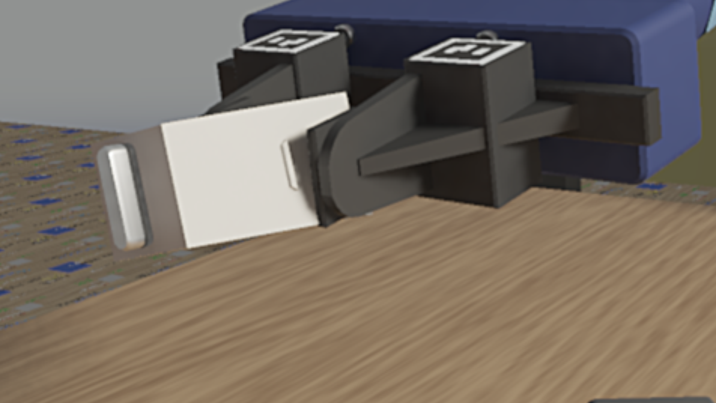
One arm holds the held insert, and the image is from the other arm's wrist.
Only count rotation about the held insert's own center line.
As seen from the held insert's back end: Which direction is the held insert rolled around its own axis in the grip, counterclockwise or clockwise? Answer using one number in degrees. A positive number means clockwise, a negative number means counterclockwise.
+17
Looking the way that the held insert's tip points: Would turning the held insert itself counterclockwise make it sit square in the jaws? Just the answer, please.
yes
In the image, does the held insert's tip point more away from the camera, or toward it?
toward
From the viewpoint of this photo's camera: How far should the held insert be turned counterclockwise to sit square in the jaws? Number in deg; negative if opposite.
-17
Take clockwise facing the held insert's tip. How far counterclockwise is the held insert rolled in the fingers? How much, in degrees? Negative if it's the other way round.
+17
